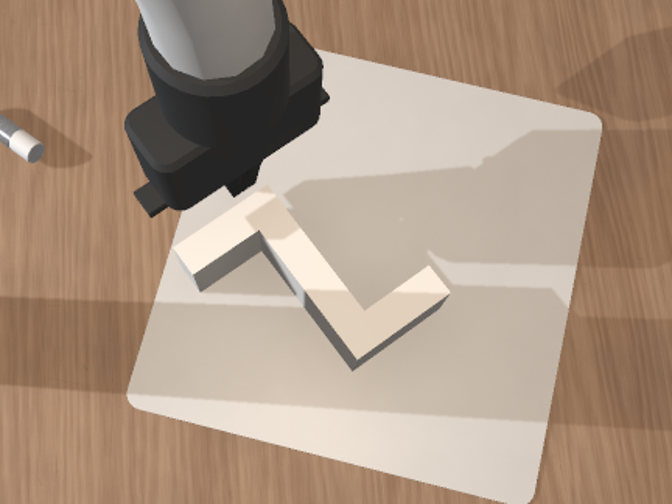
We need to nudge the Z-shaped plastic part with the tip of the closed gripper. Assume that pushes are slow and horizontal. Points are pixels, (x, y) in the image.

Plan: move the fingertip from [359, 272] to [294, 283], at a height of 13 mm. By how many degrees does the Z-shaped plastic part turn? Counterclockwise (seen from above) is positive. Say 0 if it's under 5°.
0
